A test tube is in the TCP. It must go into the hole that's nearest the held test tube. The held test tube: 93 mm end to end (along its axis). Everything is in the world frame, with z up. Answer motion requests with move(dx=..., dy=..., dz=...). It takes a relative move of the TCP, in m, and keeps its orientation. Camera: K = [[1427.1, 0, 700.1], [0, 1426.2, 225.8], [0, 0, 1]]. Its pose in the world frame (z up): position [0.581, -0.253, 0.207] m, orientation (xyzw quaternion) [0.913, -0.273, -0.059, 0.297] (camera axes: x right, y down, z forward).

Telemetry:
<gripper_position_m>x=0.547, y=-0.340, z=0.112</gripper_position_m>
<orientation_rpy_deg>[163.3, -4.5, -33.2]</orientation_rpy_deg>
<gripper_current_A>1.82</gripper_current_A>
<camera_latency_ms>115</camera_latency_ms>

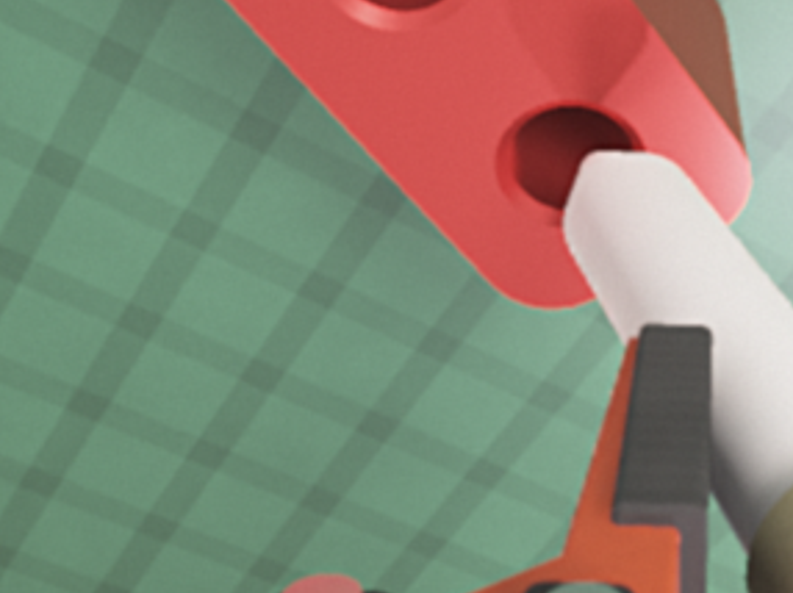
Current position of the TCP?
x=0.547, y=-0.340, z=0.112
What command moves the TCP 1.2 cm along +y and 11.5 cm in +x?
move(dx=0.115, dy=0.012, dz=0.000)
